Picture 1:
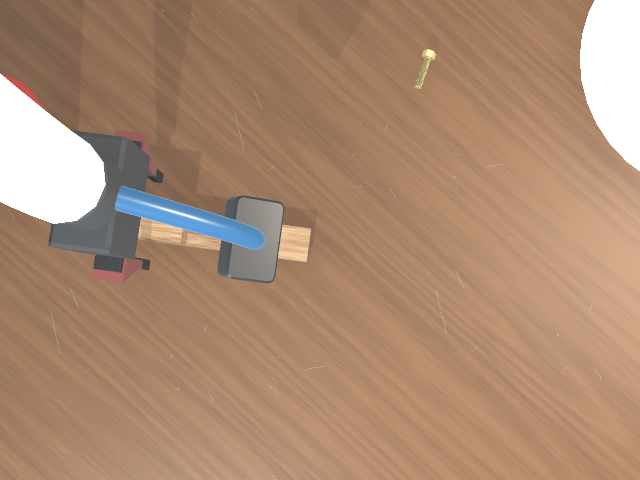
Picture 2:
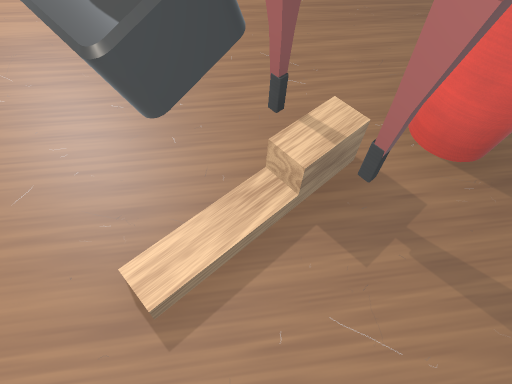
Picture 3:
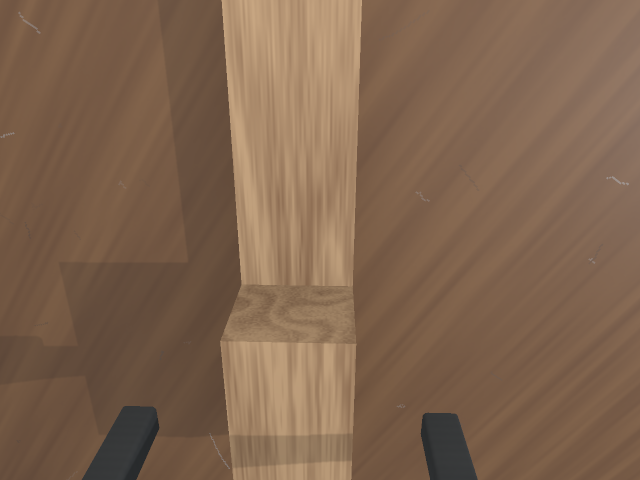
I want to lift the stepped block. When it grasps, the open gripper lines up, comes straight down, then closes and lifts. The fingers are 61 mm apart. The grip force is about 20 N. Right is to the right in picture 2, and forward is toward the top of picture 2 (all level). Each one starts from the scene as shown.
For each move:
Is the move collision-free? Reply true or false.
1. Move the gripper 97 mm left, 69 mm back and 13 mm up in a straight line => true
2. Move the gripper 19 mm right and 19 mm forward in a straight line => true
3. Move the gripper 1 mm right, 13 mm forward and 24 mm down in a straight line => true
